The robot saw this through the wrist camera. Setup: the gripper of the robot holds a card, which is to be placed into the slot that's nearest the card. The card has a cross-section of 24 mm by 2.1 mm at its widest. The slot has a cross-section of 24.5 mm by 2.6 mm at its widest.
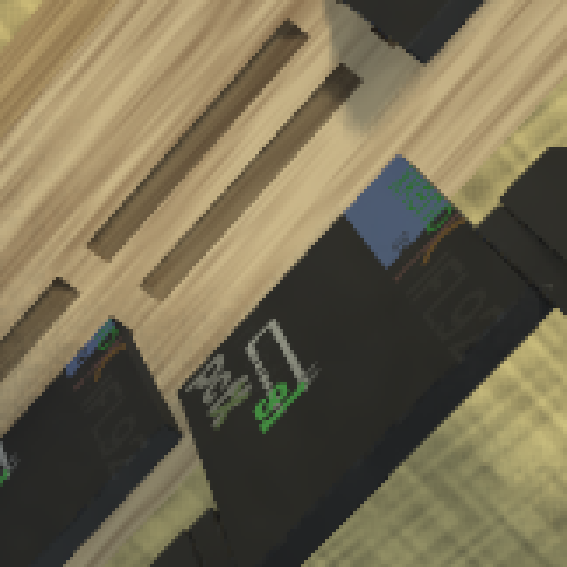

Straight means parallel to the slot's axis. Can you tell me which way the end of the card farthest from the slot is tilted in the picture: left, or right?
Left
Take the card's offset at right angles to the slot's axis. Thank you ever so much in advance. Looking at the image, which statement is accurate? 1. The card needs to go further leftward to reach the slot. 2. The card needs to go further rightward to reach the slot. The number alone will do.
2
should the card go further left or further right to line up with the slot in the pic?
further right
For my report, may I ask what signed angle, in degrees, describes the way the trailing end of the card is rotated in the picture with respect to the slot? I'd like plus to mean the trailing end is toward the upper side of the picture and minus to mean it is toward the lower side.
+4.7°
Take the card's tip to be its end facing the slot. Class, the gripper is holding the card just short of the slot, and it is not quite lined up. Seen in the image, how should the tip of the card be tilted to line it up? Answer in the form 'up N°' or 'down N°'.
up 4.7°
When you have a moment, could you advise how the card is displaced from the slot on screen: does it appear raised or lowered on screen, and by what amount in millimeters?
Lowered, 1.7 mm
